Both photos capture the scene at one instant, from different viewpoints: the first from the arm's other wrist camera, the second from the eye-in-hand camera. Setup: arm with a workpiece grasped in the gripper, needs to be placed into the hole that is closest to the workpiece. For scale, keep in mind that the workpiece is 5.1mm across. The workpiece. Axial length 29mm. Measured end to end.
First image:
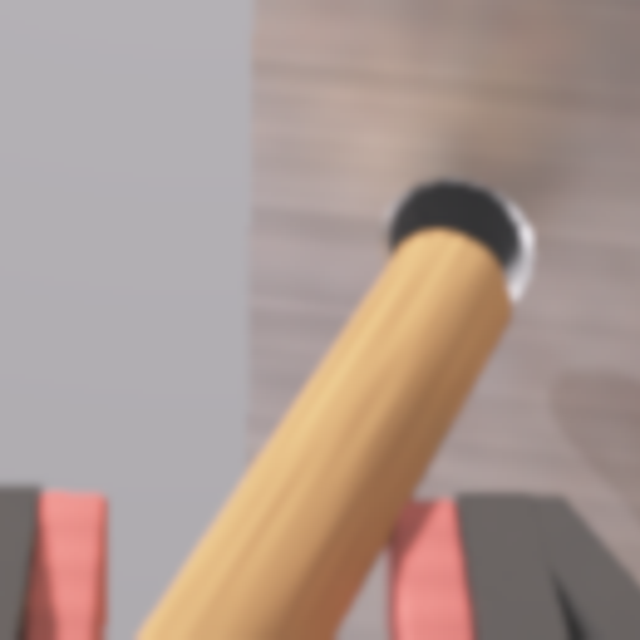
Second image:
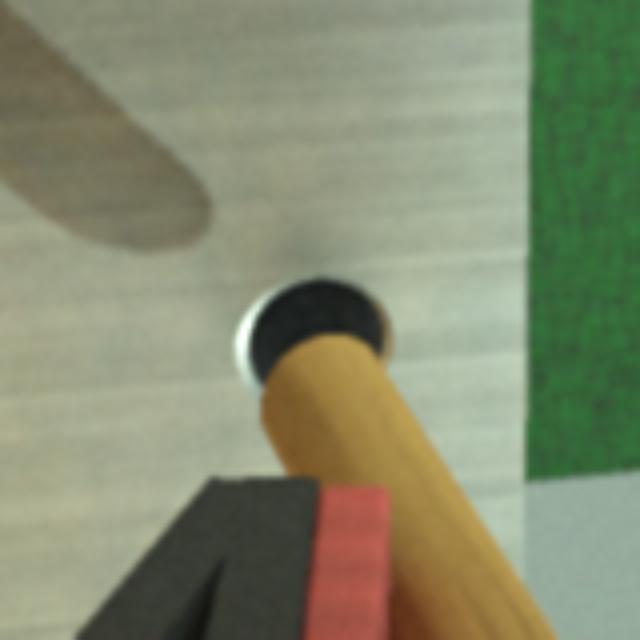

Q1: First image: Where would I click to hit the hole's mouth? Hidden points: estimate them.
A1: [455, 248]
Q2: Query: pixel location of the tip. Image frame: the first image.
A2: [450, 292]
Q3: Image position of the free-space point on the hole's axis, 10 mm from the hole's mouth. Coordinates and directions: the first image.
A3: [433, 389]
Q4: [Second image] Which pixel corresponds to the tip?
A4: [321, 396]
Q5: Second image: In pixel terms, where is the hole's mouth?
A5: [316, 347]
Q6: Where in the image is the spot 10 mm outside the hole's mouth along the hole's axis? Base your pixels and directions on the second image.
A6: [341, 502]
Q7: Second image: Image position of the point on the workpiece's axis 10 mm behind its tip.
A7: [412, 550]
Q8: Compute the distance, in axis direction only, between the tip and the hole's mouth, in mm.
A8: 3.4
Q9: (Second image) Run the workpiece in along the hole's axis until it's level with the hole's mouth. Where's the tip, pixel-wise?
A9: [313, 348]
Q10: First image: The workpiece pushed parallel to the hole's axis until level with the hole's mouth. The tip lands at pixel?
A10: [457, 248]
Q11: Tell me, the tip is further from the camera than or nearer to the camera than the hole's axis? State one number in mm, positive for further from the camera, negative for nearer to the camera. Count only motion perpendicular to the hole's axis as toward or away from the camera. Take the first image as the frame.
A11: 0.0
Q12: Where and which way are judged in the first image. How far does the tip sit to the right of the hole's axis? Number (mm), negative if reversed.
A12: 0.1
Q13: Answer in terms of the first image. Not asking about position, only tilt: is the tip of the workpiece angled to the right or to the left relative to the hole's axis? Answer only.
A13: right
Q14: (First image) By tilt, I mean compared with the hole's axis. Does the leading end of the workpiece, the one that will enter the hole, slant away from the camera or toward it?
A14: toward
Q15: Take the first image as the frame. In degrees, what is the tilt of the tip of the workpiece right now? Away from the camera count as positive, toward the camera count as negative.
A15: -2°
